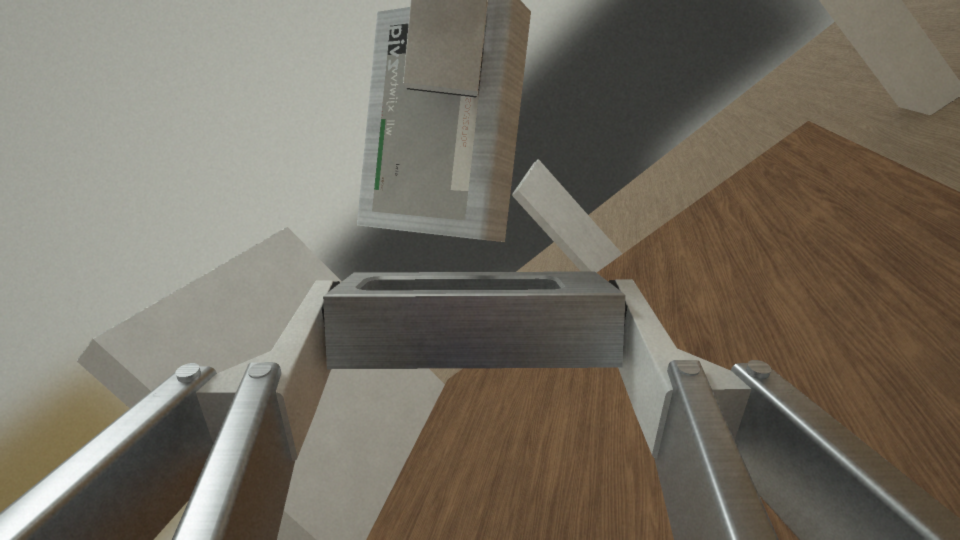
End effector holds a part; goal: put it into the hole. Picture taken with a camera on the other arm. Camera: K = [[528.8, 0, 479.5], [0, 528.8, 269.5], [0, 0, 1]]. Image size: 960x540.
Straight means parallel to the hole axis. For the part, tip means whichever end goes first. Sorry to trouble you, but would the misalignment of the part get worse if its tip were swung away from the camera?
No
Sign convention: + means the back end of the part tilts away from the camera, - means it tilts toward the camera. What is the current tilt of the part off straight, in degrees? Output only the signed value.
+6
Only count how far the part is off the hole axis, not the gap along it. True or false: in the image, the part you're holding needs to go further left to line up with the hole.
False
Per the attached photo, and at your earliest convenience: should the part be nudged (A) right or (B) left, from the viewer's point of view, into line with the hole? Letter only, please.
A
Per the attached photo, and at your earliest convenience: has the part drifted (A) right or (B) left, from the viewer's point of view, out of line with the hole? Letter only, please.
B
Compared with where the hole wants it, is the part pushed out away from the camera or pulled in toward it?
Pushed out
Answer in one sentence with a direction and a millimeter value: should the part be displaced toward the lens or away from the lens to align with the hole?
It should be displaced 23 mm toward the lens.
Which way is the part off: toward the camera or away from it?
Away from the camera, 23 mm.
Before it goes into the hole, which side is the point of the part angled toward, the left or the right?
It's angled toward the left.
